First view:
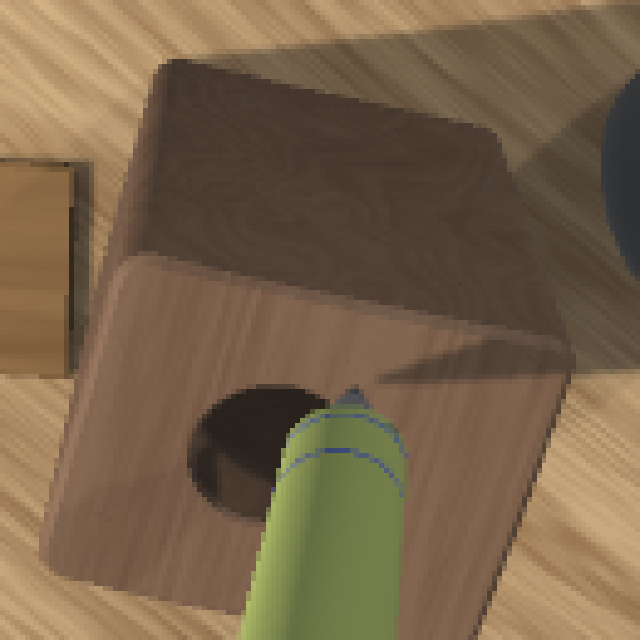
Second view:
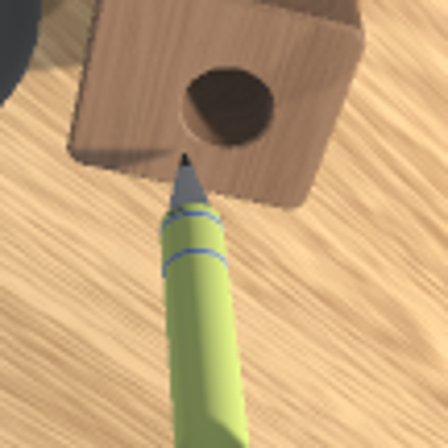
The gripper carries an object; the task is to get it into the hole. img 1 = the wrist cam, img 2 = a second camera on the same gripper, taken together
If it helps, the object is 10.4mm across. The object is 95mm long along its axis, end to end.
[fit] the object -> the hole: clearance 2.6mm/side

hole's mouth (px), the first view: [275, 457]
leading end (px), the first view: [354, 391]
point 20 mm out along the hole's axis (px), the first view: [275, 565]
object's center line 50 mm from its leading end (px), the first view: [319, 625]
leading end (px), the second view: [184, 155]
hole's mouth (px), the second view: [226, 109]
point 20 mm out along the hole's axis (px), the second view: [226, 176]
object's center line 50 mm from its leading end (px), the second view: [205, 381]
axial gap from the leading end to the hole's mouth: 1.8 mm
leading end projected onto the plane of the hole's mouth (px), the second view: [184, 149]
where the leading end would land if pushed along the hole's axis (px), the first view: [354, 383]
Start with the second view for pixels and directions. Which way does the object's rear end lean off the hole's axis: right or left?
right
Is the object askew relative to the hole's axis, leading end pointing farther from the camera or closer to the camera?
closer
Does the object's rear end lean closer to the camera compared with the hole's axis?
no
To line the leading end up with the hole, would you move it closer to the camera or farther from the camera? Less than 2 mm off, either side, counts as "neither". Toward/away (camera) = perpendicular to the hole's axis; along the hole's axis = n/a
closer
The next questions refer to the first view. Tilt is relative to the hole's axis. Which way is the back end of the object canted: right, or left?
It's canted left.
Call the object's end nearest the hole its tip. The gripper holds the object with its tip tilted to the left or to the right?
The tip is tilted to the right.
